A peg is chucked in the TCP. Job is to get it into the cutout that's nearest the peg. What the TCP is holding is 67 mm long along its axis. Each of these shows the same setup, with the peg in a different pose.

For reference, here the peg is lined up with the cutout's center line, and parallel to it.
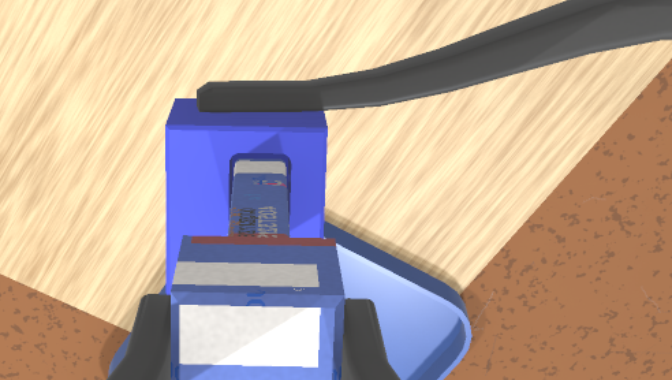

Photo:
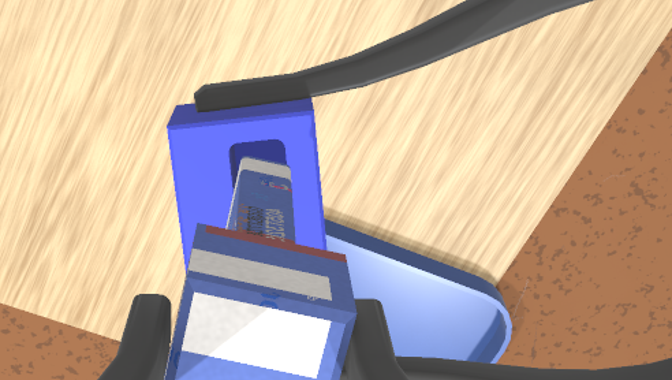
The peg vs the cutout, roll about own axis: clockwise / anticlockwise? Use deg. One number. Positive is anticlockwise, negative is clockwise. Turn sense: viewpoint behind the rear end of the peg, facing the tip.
-19
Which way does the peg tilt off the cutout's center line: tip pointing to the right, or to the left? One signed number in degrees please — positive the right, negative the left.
0
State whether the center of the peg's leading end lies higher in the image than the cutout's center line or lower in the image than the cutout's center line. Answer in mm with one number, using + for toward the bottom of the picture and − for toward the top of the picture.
-1.6
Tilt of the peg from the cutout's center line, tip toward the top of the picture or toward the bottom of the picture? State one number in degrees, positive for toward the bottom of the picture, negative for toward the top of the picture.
-2
